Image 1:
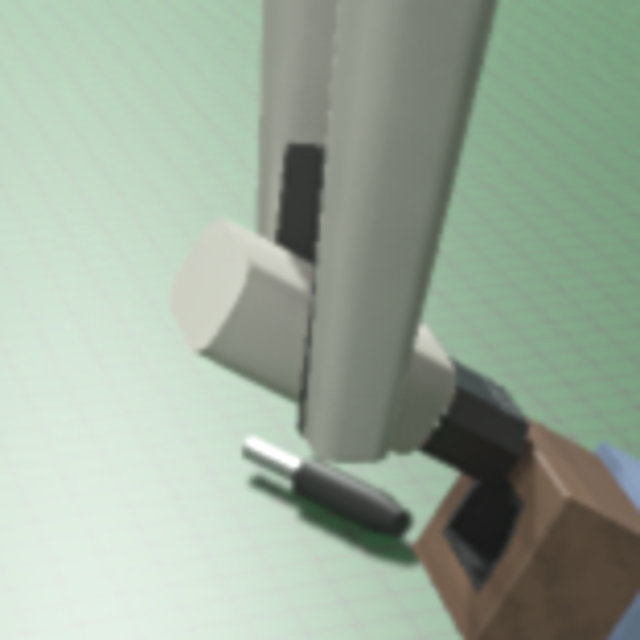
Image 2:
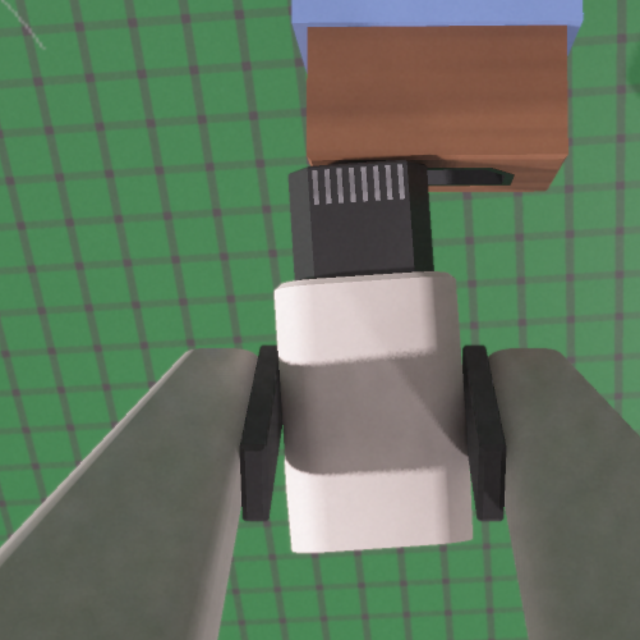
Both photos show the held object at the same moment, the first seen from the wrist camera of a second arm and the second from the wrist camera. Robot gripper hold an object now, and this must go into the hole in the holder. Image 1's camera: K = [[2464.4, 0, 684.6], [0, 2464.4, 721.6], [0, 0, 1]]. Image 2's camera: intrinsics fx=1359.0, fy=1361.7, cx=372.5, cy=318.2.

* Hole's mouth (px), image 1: (485, 522)
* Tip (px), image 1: (499, 434)
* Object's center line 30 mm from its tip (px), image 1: (275, 318)
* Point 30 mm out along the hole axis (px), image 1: (252, 402)
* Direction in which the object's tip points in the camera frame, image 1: [0.75, 0.34, 0.57]
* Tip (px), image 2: (357, 169)
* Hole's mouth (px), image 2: (435, 176)
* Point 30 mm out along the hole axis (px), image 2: (436, 453)
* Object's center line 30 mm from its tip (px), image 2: (376, 460)
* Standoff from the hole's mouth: 0.6 mm
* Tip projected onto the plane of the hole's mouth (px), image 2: (357, 163)
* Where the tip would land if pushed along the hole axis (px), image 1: (503, 437)
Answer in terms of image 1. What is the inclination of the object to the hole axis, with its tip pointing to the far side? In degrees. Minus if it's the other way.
3.7
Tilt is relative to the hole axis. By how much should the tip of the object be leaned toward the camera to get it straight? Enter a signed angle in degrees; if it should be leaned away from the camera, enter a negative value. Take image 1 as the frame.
3.7°
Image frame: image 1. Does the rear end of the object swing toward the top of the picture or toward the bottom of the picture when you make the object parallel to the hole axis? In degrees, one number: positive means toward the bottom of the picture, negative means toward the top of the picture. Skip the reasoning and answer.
-1.1
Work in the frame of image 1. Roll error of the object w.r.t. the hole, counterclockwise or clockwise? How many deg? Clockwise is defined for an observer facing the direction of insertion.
Clockwise, 1.6°
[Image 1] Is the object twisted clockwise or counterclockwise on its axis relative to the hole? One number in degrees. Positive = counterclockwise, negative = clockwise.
-1.6
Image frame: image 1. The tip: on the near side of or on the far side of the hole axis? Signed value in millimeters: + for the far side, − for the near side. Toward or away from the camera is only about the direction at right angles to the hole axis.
6.2
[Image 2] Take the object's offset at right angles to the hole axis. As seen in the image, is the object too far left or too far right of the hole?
Too far left
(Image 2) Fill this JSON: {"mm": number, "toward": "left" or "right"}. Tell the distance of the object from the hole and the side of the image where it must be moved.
{"mm": 8.3, "toward": "right"}
